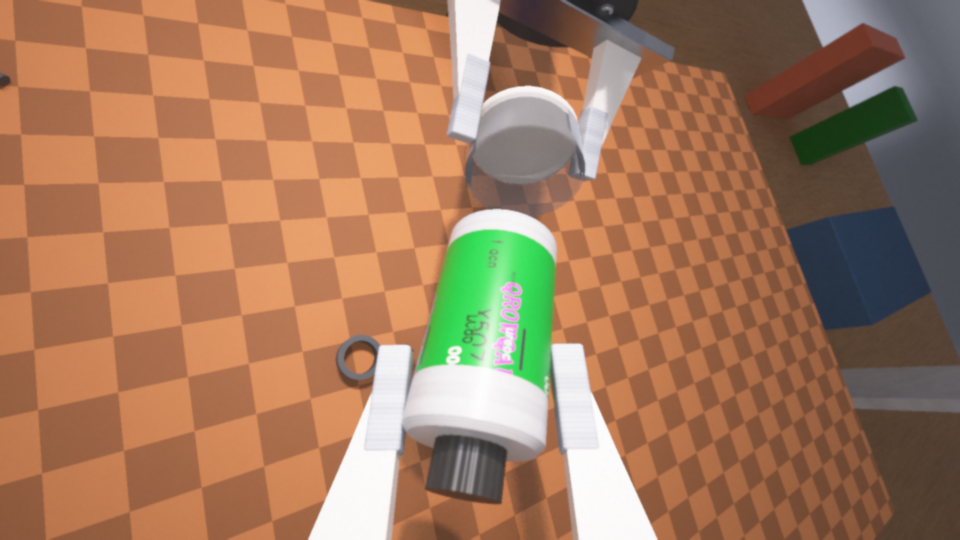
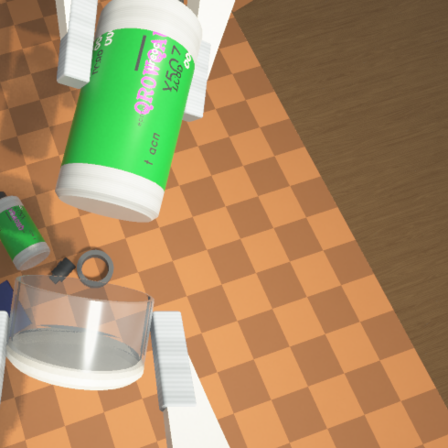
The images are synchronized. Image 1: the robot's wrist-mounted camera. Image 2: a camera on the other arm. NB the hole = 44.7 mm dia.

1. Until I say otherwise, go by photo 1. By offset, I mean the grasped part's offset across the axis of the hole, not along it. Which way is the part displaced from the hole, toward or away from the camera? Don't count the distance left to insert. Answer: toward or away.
away
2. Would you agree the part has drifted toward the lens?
No
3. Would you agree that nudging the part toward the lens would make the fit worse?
No
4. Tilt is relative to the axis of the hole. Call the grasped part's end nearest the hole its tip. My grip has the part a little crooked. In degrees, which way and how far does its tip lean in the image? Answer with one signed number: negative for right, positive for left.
-6.7°
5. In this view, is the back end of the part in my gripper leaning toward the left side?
Yes
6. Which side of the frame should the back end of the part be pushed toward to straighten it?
Right
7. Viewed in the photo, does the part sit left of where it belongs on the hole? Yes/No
Yes
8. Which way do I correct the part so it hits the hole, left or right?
right
